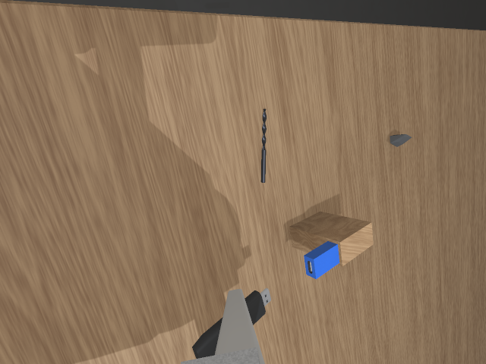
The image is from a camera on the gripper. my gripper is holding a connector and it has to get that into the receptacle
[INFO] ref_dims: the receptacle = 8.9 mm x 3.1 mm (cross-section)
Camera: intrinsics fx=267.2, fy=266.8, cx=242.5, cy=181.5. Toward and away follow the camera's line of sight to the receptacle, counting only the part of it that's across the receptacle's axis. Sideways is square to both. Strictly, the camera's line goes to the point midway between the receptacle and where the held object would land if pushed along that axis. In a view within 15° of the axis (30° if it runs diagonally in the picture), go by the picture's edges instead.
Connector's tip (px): (268, 294)
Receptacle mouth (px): (309, 267)
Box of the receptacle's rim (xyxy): [307, 260, 312, 273]
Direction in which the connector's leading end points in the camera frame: [0.73, -0.35, 0.59]
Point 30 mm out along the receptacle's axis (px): (274, 290)
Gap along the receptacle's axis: 35 mm
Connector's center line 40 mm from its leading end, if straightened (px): (206, 334)
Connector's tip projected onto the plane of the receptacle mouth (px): (309, 267)

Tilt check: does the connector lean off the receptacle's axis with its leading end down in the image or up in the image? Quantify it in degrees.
Up, 7°

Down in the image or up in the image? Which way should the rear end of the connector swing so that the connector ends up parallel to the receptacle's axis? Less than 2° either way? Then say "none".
Up

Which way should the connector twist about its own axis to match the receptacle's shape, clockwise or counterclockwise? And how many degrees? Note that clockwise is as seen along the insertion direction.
Hard to tell from this view: somewhere between 12° clockwise and 17° counterclockwise. A closer look or another angle would help.

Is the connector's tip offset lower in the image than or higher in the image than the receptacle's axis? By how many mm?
0 mm
